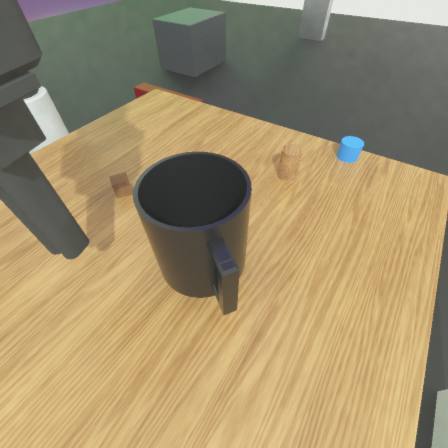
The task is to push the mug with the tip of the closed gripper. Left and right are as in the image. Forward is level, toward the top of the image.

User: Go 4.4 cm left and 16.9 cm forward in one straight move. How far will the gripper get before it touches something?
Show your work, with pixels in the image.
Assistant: Path of the gripper's tip: [70, 246] to [88, 133]
Height above the table: 6.0 cm to 6.0 cm
Nothing is in the way.
Answer: All the way
